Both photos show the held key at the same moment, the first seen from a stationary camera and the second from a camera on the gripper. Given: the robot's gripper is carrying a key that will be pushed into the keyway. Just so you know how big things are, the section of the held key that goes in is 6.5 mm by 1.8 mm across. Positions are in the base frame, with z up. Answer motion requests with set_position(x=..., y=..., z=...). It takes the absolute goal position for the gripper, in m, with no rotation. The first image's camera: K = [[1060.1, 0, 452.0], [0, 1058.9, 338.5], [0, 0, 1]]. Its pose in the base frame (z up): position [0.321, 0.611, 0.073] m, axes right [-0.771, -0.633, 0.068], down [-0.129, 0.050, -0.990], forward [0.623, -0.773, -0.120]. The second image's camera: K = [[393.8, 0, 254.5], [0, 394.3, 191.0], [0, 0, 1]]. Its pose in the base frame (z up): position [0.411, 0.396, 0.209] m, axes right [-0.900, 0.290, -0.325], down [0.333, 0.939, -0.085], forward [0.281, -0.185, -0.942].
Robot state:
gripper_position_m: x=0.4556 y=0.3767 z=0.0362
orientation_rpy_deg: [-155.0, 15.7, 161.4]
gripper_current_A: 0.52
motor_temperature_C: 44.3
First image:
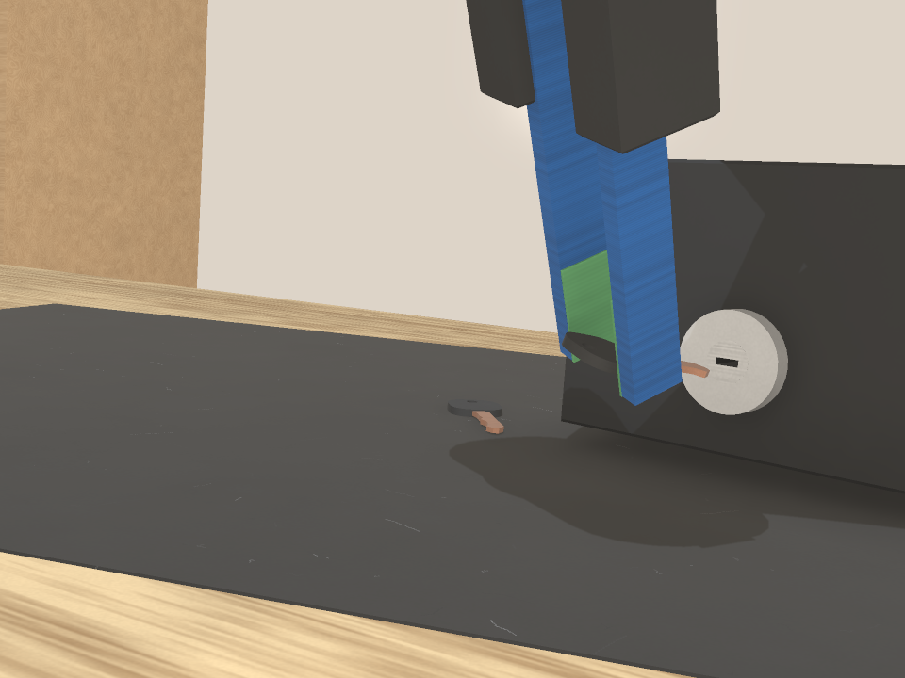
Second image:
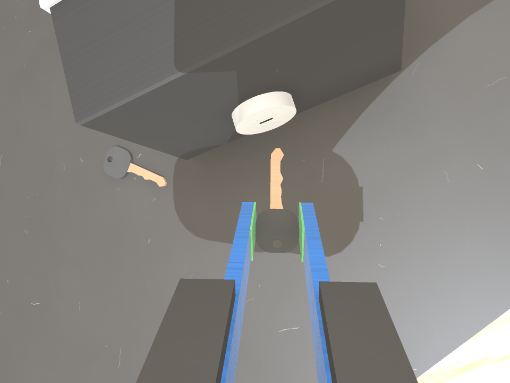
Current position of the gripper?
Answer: x=0.4556 y=0.3767 z=0.0362
